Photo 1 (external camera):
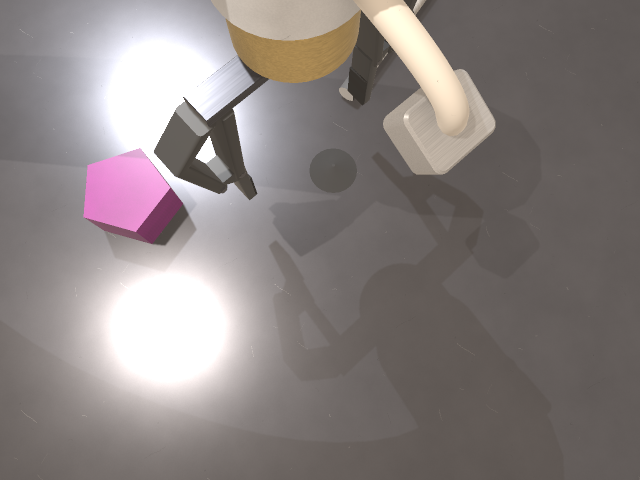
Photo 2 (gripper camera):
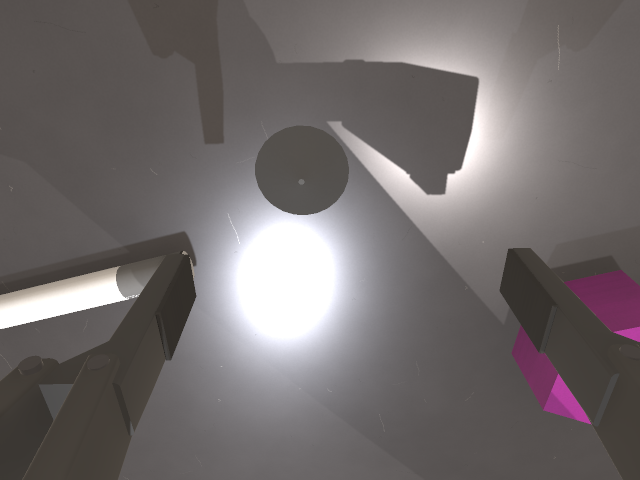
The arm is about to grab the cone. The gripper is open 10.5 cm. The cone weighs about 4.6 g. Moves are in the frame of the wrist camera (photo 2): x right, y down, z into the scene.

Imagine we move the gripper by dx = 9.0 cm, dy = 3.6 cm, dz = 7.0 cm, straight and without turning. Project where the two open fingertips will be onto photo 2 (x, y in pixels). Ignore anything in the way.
[414, 337] and [626, 333]

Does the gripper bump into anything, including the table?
Yes.

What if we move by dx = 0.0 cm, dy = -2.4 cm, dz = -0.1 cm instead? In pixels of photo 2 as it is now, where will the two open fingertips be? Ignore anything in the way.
[191, 205] and [505, 199]

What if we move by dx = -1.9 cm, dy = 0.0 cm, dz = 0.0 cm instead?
[136, 275] and [446, 270]

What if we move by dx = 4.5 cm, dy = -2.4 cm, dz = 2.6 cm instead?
[324, 209] and [589, 204]

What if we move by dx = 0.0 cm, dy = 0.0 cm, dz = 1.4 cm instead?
[203, 272] and [487, 267]

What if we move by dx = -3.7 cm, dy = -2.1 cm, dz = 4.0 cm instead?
[132, 220] and [378, 215]

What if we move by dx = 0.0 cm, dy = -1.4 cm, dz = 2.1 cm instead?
[208, 236] and [480, 231]

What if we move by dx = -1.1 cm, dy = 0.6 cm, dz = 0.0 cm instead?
[161, 292] and [472, 287]
